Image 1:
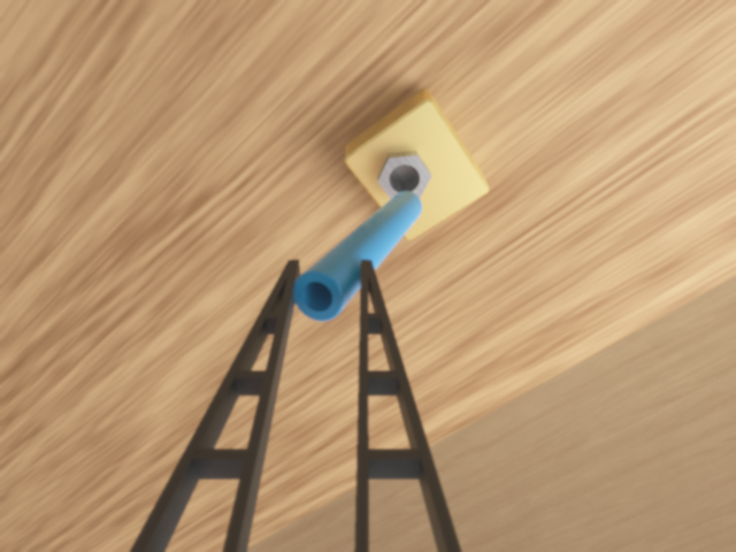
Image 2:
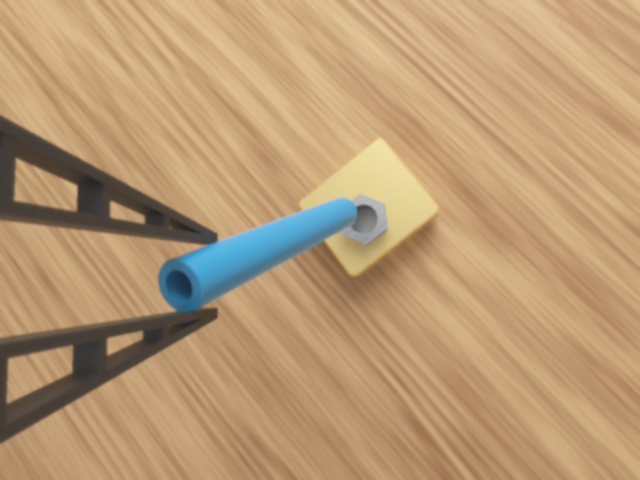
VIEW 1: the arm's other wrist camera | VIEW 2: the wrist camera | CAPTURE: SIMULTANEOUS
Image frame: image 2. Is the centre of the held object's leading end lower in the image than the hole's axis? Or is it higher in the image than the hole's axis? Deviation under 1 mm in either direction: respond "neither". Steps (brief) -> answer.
Tip at (342, 212), hole at (363, 218)
Gap along the axis ≈ 38.7 mm
Pushed straight in, it lands at (355, 222)
Its miss has a component of 3.2 px down in the image
Scale that way ≈ 1.92 px/mm
Offset = 3.2 / 1.92 = 1.7 mm
Final answer: lower
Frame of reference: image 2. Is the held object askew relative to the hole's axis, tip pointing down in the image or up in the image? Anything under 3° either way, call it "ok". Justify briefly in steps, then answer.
Tip at (342, 212)
50 mm back along its center line: (287, 237)
If it were straight, that would be at (315, 193)
The difference has a component of 42.3 px down in the image
At about 2.97 px/mm, that's 42.3 / 2.97 = 14.2 mm
Its rear end leans asin(14.2 / 50) = 16° that way, so its tip points up in the image
Final answer: up
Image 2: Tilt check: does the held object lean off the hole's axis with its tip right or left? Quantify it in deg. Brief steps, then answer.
Tip at (342, 212)
50 mm back along its center line: (287, 237)
If it were straight, that would be at (315, 193)
The difference has a component of 30.3 px left
At about 2.89 px/mm, that's 30.3 / 2.89 = 10.5 mm
Its rear end leans asin(10.5 / 50) = 12° that way, so its tip points right
Final answer: right, 12°
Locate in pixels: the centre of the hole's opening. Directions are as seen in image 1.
(404, 179)
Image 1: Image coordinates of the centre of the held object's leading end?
(406, 206)
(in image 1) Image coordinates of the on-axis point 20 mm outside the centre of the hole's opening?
(407, 196)
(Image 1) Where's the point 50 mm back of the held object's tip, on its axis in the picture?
(374, 238)
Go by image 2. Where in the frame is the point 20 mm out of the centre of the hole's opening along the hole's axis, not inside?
(357, 214)
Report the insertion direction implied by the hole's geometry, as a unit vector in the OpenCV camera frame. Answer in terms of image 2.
[0.23, 0.07, 0.97]
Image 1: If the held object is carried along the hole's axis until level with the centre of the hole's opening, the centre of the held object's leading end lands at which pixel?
(401, 172)
